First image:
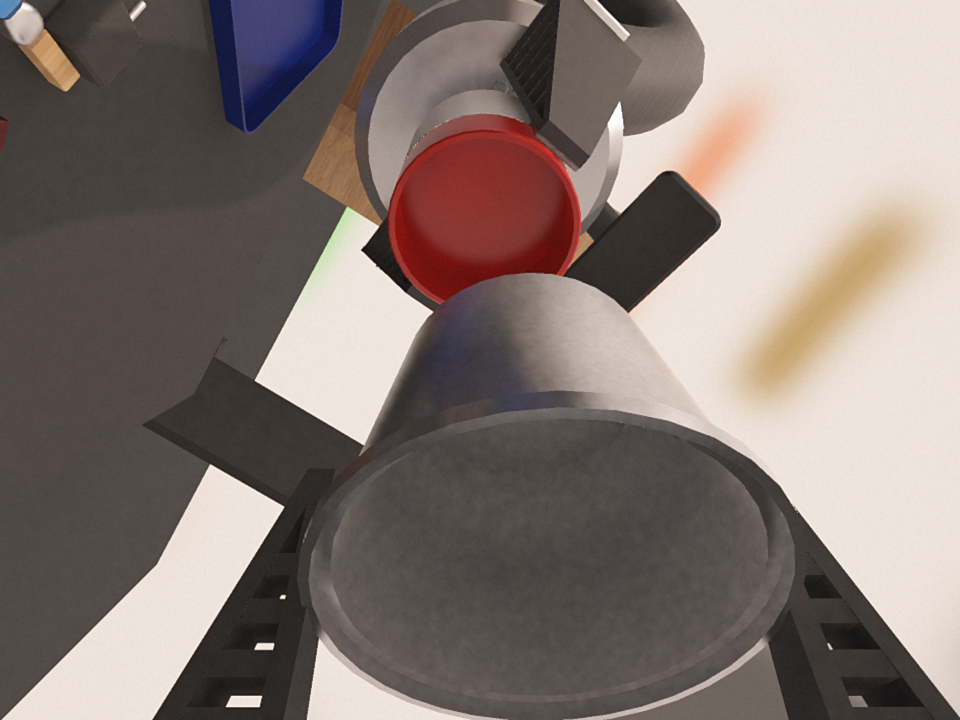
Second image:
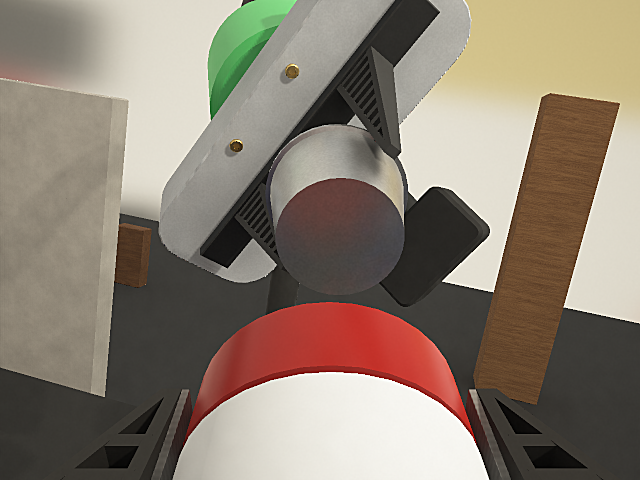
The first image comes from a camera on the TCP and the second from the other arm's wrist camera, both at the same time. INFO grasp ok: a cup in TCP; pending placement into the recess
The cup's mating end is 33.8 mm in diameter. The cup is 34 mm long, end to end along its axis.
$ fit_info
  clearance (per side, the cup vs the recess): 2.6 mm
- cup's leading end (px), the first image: x=526, y=383
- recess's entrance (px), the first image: x=484, y=230
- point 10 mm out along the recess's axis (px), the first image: x=484, y=249
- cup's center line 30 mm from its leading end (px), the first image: x=544, y=564
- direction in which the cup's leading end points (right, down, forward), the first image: [0.00, -0.56, 0.83]
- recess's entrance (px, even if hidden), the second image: x=328, y=408
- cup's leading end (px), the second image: x=339, y=239
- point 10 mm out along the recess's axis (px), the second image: x=327, y=369
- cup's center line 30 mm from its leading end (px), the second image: x=336, y=199
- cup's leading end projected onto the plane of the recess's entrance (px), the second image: x=352, y=390
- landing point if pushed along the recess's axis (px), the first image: x=509, y=228

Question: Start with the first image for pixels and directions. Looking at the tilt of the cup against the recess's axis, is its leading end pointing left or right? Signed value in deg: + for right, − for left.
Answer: 0

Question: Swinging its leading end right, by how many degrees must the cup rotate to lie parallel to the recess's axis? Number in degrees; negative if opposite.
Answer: 0

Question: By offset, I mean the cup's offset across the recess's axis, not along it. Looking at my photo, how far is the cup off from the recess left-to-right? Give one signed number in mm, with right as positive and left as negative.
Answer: +6 mm

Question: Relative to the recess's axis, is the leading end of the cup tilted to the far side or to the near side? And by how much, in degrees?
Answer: 0 degrees

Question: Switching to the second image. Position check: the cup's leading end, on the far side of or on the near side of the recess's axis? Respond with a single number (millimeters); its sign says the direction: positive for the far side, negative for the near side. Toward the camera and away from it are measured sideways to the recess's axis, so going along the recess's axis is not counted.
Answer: -4

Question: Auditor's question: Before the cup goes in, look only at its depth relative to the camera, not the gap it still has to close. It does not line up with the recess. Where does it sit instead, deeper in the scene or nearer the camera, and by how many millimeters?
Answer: Nearer the camera, 4 mm

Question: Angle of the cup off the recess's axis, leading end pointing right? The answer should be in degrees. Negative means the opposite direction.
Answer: 0
